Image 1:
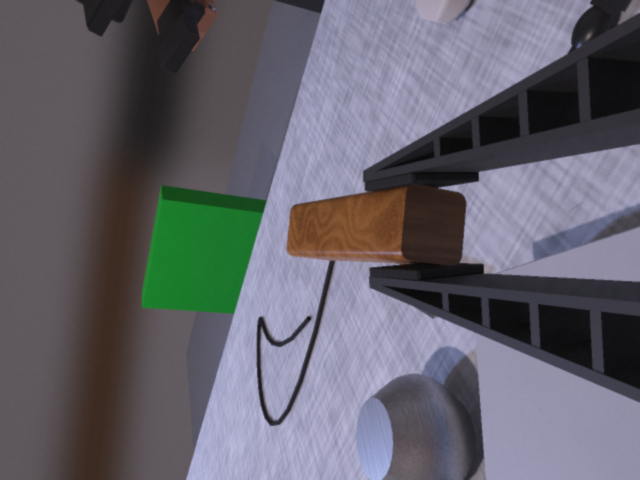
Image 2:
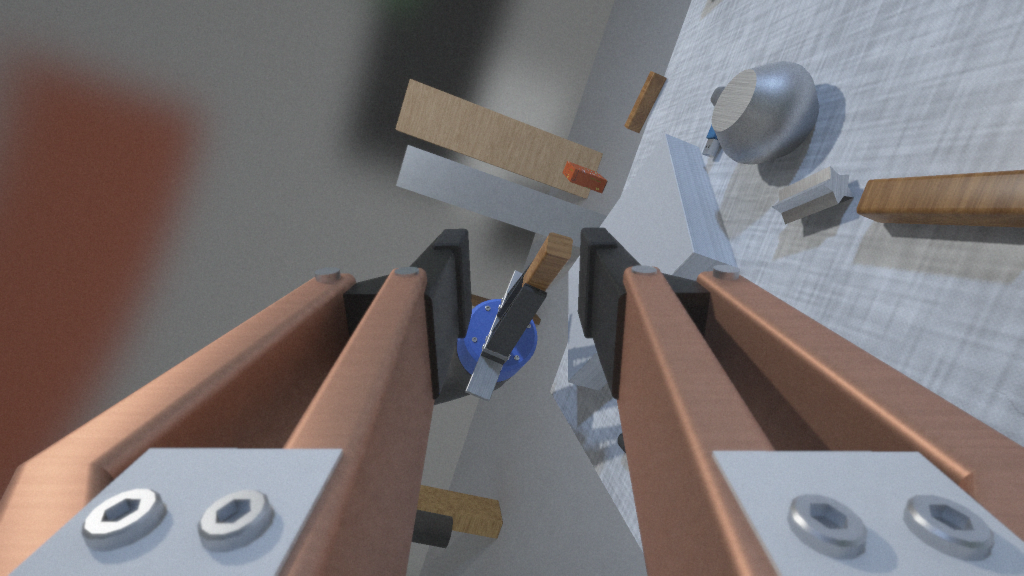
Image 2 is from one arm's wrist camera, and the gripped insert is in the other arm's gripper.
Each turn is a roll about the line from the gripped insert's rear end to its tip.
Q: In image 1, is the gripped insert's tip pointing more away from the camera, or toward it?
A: away

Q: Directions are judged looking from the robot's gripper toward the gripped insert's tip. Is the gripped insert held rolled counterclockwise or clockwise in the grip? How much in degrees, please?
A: clockwise, 10°

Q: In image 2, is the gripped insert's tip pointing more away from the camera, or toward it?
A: toward

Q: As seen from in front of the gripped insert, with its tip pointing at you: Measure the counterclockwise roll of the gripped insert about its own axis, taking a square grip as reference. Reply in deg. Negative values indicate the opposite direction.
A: +10

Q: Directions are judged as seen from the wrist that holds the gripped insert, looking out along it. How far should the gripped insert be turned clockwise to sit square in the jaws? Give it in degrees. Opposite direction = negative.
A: -10
